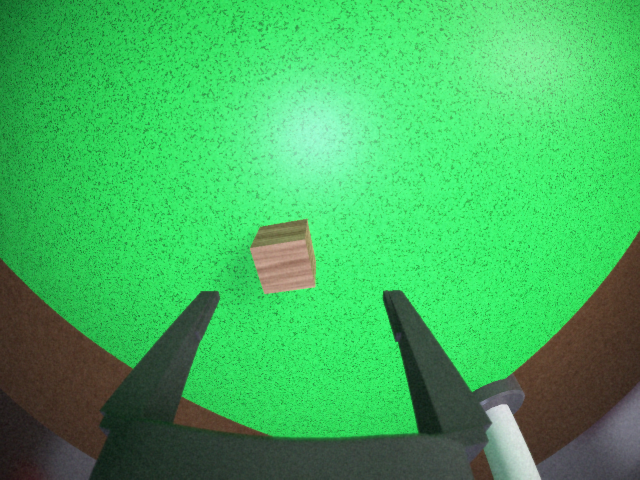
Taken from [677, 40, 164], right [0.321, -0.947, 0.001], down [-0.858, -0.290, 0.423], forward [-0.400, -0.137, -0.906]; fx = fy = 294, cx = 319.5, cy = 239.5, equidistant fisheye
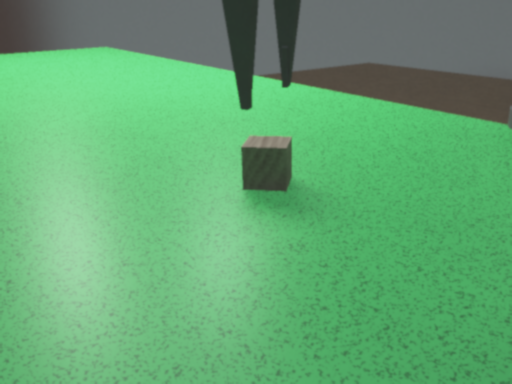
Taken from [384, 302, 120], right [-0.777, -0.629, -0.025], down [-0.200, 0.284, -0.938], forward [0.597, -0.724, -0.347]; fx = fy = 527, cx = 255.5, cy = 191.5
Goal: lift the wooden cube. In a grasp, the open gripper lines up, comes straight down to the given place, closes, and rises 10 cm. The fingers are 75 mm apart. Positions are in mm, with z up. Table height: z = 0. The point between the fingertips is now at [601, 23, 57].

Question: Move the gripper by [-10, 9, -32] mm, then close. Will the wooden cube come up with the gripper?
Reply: Yes.

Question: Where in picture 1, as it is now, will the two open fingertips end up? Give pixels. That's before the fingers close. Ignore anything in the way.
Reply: [219, 270] and [350, 269]

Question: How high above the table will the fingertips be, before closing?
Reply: 25 mm
